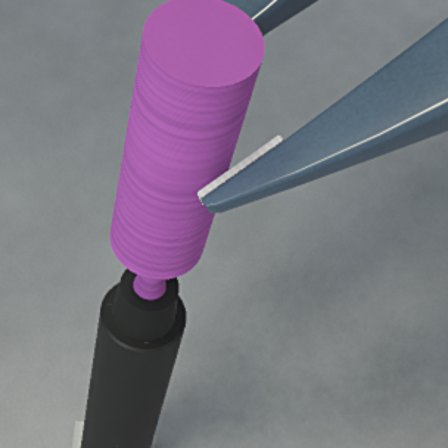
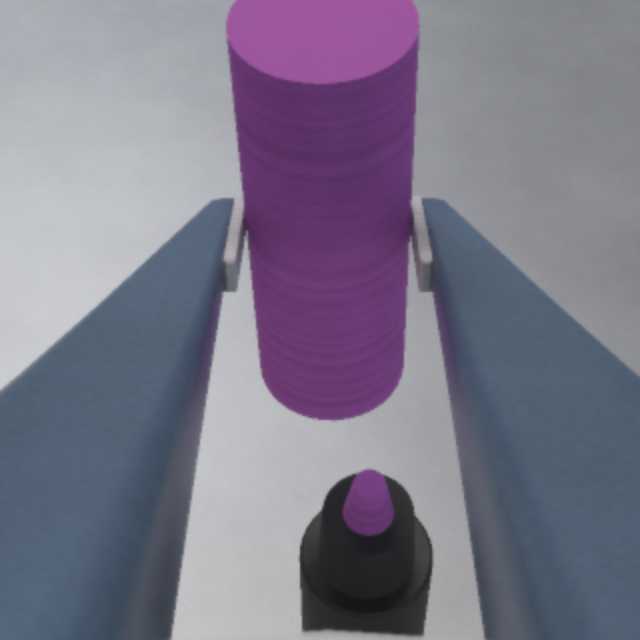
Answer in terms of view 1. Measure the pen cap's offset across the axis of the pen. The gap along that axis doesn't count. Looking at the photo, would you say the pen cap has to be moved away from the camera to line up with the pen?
Yes

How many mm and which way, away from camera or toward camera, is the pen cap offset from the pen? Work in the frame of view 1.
8.1 mm toward the camera.

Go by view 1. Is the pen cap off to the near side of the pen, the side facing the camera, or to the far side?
near
